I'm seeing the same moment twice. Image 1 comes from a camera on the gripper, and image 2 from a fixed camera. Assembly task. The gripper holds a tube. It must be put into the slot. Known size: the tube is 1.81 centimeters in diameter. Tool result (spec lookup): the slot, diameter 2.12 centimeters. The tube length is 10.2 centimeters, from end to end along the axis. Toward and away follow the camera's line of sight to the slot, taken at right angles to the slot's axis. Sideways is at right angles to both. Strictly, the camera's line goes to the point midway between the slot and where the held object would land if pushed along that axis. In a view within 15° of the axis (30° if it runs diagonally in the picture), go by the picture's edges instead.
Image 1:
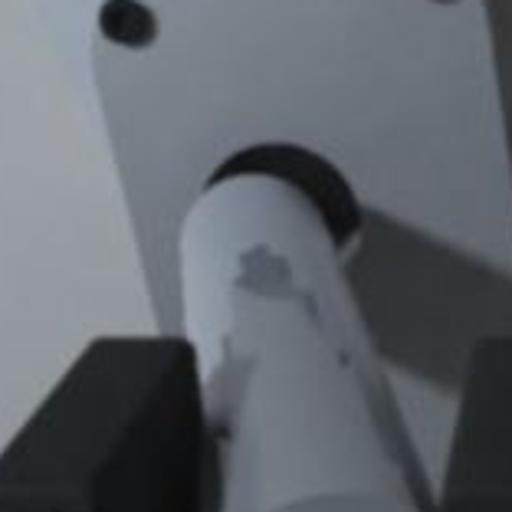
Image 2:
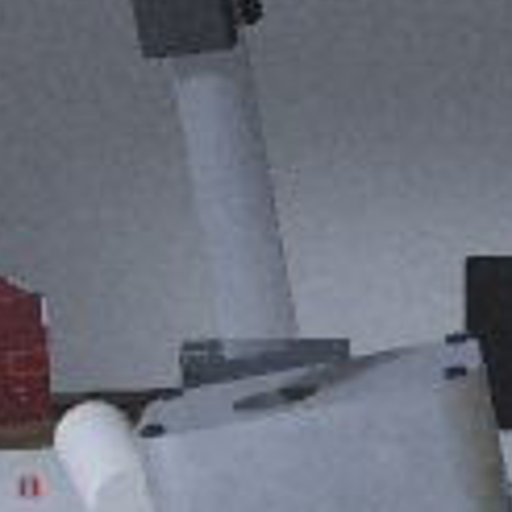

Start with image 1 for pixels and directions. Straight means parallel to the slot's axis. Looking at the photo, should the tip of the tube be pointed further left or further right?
It should be pointed further right.
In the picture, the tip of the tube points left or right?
left
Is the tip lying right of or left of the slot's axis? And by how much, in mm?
left, 1.6 mm
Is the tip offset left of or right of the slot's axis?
left
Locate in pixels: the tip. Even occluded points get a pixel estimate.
[255, 244]
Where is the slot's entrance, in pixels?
[280, 222]
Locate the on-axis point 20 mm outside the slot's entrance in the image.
[261, 261]
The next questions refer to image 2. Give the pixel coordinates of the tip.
[263, 353]
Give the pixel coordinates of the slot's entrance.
[275, 398]
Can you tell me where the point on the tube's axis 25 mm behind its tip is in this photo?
[244, 250]
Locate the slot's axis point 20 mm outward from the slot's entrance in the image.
[256, 318]
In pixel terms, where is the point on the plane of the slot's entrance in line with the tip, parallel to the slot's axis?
[273, 400]
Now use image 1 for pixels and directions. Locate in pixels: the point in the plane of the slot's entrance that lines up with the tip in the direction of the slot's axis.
[266, 222]
